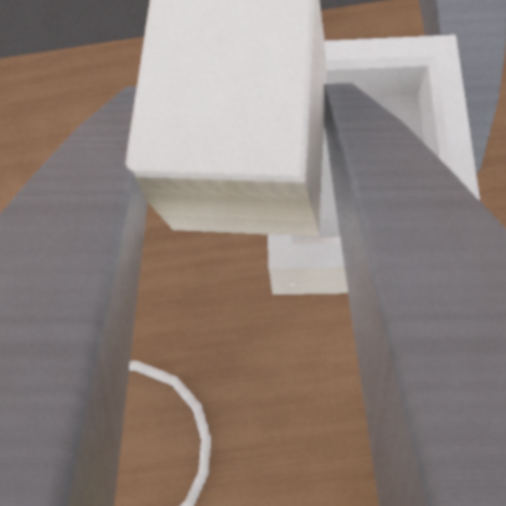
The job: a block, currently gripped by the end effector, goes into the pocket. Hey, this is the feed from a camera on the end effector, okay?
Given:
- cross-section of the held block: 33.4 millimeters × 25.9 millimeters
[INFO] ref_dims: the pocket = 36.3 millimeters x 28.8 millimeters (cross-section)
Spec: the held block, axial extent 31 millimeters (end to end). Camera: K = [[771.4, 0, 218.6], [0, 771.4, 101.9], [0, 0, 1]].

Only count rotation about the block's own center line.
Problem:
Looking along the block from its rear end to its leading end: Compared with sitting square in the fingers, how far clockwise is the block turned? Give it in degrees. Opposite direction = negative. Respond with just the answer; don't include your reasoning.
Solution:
6
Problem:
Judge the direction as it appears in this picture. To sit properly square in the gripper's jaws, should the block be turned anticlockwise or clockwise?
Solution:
anticlockwise
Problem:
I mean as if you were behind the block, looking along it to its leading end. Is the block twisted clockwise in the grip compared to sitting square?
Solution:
yes
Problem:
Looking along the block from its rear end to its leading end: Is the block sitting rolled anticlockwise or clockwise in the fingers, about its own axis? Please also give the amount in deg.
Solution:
clockwise, 6°
